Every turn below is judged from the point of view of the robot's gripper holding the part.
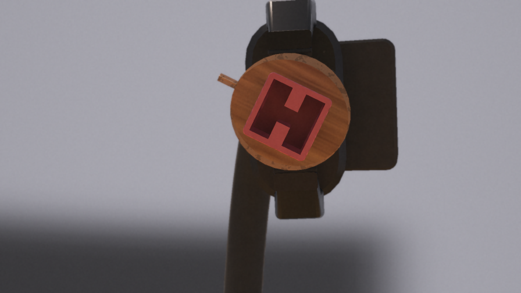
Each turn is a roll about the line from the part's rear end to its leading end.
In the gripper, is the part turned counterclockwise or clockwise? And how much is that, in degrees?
counterclockwise, 28 degrees
